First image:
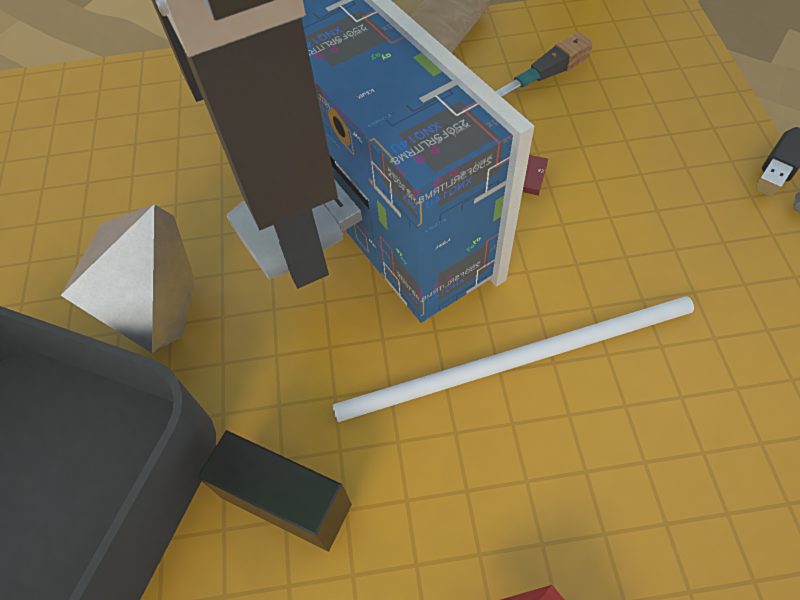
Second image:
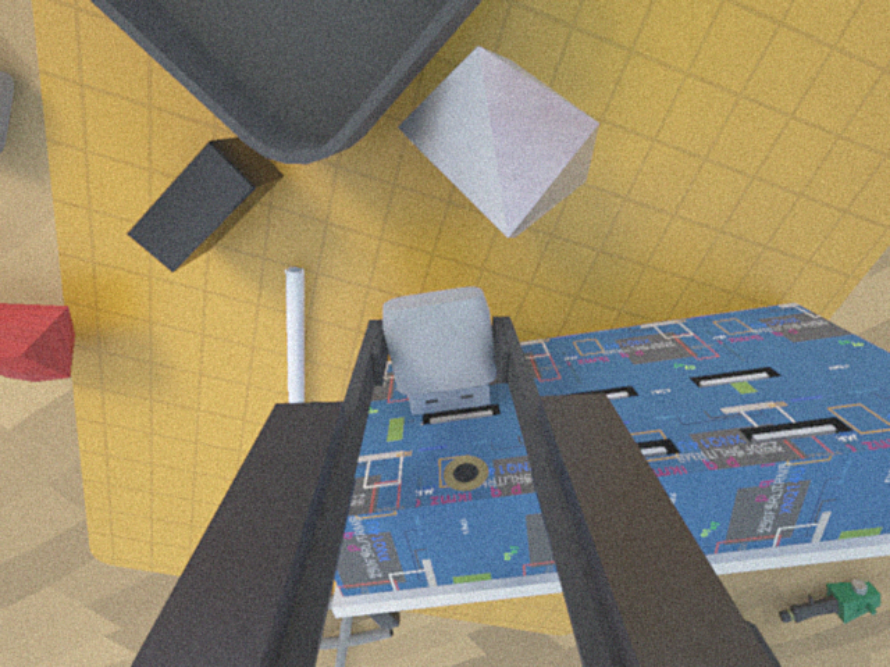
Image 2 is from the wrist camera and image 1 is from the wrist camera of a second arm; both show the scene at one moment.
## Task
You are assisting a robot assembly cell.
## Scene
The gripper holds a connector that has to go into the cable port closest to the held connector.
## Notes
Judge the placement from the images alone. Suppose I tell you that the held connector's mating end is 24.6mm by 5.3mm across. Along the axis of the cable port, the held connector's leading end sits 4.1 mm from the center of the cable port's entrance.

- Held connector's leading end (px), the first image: (342, 191)
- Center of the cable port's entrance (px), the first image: (348, 180)
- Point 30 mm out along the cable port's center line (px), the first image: (270, 223)
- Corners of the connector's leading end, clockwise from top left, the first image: (321, 163), (360, 209), (363, 219), (324, 173)
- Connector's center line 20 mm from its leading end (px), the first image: (290, 221)
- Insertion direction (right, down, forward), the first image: [0.82, -0.51, 0.26]
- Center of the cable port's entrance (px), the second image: (460, 414)
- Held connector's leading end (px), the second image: (451, 405)
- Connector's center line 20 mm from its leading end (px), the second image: (441, 348)
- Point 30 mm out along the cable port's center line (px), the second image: (446, 331)
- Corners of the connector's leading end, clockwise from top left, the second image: (413, 405), (489, 395), (491, 404), (412, 415)
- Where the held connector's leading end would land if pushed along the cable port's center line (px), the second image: (453, 415)
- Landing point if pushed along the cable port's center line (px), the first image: (352, 185)

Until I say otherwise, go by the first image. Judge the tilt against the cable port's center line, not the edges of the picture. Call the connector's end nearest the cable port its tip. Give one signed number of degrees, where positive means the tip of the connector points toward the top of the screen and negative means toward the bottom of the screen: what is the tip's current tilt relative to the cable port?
1.5

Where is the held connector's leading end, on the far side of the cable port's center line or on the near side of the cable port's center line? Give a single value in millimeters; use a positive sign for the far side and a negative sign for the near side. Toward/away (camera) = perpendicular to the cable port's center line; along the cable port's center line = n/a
-1.5

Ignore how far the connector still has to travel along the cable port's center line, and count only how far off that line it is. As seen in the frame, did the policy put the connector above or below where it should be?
Below

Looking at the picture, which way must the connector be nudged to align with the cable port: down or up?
Up

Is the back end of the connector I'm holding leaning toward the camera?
No.

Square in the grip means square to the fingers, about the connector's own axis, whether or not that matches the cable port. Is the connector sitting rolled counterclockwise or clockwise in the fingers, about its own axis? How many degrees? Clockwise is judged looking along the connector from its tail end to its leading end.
Clockwise, 0.3 deg

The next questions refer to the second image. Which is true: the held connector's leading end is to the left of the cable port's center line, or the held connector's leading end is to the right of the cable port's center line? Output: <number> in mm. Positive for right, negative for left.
-2.5

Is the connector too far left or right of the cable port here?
left
